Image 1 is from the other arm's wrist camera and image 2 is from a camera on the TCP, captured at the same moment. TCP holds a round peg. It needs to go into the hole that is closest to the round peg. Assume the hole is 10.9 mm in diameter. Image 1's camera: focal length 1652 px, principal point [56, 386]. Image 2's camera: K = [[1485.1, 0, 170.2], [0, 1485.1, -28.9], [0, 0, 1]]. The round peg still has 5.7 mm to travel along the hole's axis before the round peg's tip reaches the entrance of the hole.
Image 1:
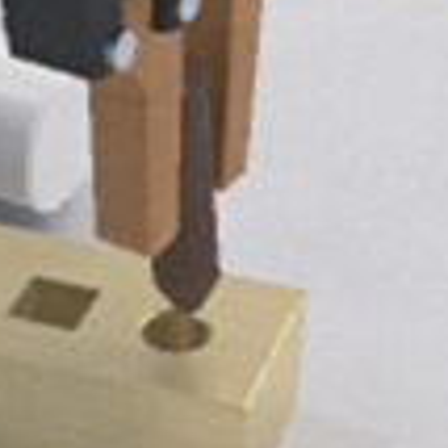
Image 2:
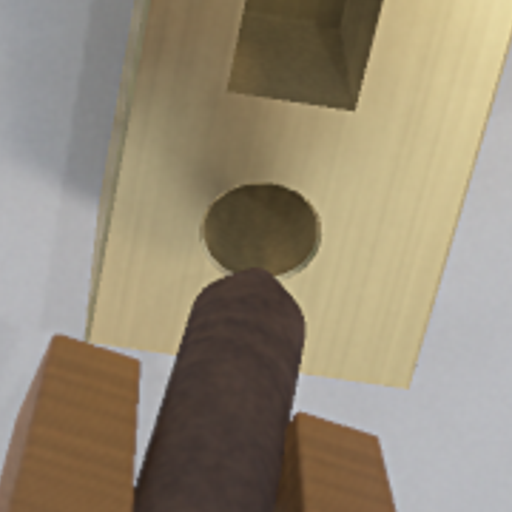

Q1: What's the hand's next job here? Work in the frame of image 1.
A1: Swing the round peg's rear end 5° right and 9° away from the camera, pivoting on its leading end. Move the round peg 2 mm left and 1 mm away from the camera. Then push it straight in.
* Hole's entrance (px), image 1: [175, 330]
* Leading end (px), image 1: [189, 304]
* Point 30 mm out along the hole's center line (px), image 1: [181, 165]
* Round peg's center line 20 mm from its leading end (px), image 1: [180, 206]
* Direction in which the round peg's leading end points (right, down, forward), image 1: [0.13, 0.67, 0.73]
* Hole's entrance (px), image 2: [260, 233]
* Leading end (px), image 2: [257, 287]
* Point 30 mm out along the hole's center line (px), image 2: [275, 457]
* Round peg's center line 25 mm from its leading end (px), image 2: [213, 462]
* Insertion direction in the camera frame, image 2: [0.02, -0.42, 0.91]
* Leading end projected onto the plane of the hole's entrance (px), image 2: [254, 251]
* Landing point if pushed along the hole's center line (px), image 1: [188, 333]
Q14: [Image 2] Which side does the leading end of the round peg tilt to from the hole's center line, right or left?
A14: Right
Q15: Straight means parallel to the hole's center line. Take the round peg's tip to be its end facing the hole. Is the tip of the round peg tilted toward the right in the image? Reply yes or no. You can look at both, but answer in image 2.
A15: yes
